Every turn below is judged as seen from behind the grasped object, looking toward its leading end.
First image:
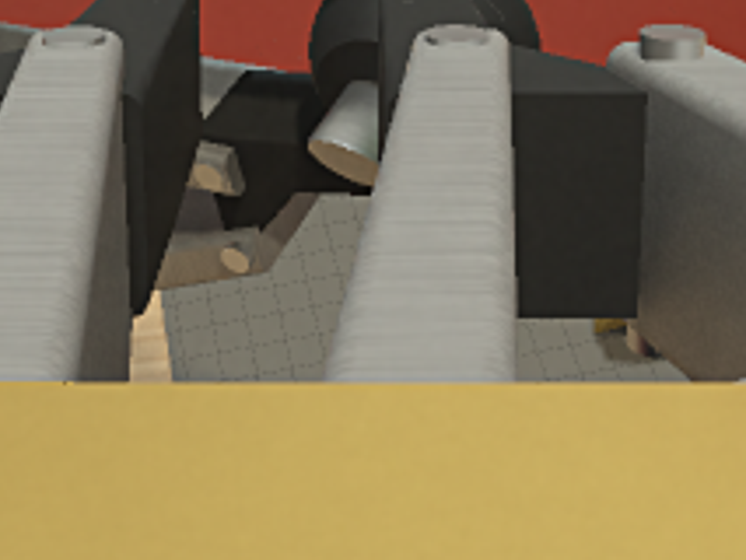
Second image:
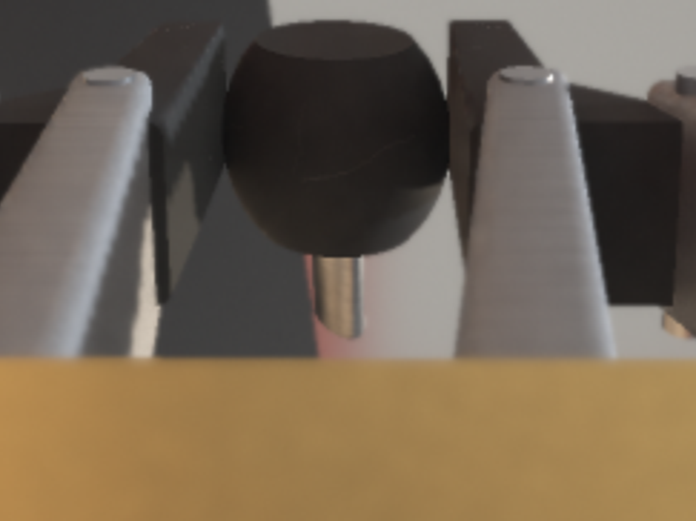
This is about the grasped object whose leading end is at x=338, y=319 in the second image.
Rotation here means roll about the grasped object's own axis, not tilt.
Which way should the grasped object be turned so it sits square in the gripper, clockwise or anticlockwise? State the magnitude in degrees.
Clockwise, 24.3°
